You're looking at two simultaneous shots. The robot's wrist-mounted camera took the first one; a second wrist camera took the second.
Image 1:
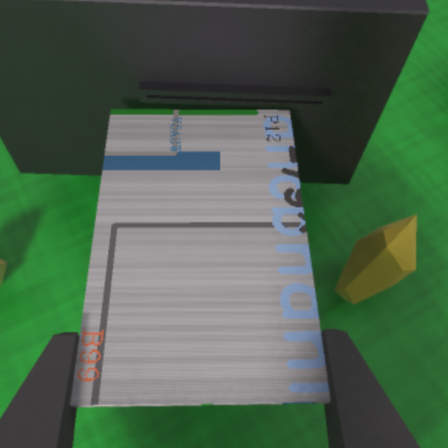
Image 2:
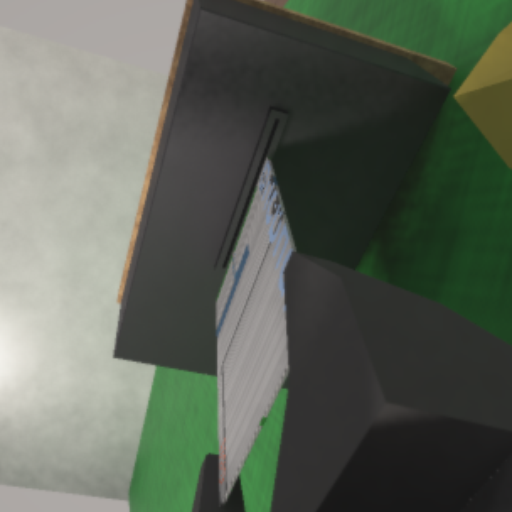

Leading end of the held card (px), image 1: x=200, y=110
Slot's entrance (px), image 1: x=234, y=99
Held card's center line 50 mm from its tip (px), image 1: x=201, y=253
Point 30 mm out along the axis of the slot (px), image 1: x=234, y=180
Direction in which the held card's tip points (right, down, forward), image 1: [-0.02, -0.84, 0.54]
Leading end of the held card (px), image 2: x=240, y=233
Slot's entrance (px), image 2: x=248, y=199
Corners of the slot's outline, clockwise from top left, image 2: x=274, y=121, x=278, y=122, x=226, y=265, x=223, y=264
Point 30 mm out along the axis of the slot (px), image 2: x=259, y=247
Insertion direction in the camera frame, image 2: [-0.05, -0.60, 0.80]
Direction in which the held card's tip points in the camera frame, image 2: [0.00, -0.56, 0.83]
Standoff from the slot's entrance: 4.5 mm
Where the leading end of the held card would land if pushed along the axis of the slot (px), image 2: x=239, y=227
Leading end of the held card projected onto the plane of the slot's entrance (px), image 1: x=201, y=99
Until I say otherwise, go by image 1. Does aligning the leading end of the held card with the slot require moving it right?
Yes
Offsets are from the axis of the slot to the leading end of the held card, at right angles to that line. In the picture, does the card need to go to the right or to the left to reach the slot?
It needs to go to the right.
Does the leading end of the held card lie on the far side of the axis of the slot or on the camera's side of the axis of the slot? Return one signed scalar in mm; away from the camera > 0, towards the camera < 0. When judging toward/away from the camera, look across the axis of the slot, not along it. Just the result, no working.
+0.3
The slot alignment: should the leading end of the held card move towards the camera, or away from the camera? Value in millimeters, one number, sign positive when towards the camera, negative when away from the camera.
+0.3
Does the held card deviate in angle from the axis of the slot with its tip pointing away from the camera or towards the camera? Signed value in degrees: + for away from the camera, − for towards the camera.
+3
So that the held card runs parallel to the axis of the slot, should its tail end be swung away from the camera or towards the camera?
Away
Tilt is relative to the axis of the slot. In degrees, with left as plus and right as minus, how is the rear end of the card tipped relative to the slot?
-2°
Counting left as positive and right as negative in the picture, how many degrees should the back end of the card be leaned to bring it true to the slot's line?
2°
